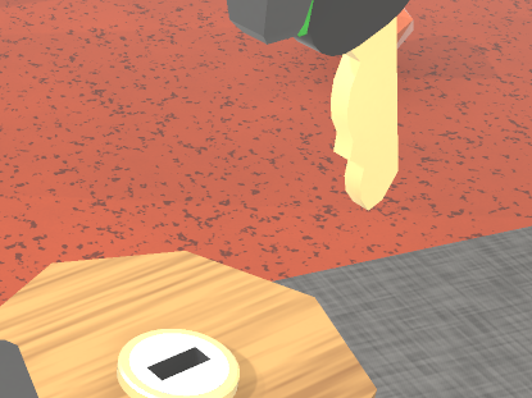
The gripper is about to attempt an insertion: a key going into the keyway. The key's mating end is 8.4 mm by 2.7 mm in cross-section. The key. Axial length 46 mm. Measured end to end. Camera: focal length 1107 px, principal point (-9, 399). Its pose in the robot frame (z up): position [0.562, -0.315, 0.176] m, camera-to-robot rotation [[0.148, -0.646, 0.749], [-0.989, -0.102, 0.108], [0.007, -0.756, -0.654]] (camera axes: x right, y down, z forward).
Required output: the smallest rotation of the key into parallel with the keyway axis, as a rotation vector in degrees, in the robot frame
[15, 15, 0]

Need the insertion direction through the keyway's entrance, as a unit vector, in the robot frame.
[0.00, 0.00, -1.00]

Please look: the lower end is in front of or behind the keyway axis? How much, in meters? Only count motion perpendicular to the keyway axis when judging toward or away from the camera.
behind, 0.012 m

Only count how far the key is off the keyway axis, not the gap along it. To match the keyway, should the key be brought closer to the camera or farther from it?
Closer

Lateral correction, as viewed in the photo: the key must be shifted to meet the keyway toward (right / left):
Left

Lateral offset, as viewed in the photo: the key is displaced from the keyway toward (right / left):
Right

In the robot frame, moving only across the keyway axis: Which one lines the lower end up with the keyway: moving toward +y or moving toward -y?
+y

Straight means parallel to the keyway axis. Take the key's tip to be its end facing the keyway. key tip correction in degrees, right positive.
-13

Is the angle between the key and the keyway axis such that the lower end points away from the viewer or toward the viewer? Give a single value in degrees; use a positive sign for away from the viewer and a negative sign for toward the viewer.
17

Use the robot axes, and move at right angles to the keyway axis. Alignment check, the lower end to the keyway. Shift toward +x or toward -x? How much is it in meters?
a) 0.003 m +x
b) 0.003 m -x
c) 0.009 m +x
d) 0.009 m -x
d

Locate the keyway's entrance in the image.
(178, 363)

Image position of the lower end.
(367, 200)

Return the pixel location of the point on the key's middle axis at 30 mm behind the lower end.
(359, 14)

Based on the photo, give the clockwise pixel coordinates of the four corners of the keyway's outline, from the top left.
(146, 367), (195, 346), (211, 359), (161, 380)

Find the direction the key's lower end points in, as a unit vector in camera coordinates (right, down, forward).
[0.29, 0.57, 0.77]

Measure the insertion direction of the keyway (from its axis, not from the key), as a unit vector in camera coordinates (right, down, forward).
[-0.01, 0.76, 0.65]

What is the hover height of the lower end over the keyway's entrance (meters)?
0.024 m

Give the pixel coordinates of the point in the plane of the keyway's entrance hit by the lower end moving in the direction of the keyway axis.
(330, 340)

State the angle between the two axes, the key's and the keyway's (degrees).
21°
